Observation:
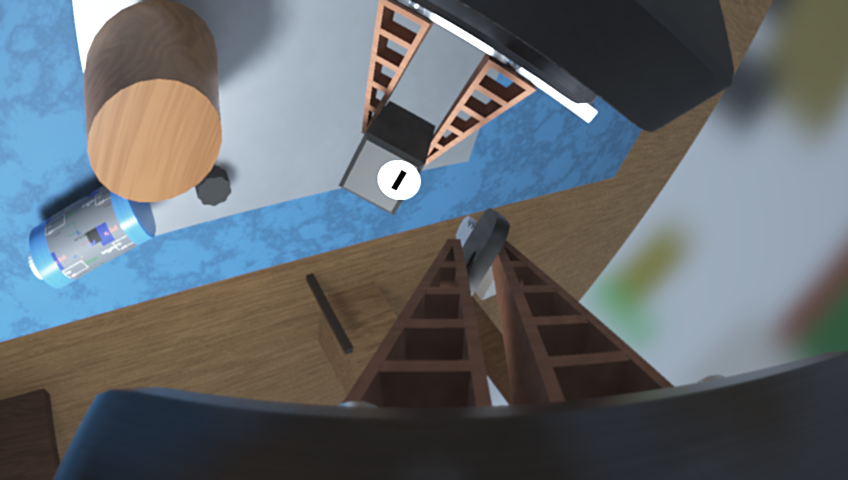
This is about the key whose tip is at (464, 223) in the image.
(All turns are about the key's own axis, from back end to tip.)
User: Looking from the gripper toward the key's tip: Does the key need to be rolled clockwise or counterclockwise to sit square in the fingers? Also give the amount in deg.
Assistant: counterclockwise, 29 deg
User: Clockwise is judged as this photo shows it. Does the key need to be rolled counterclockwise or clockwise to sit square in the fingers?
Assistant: counterclockwise
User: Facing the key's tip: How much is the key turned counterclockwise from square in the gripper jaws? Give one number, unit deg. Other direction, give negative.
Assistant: +29
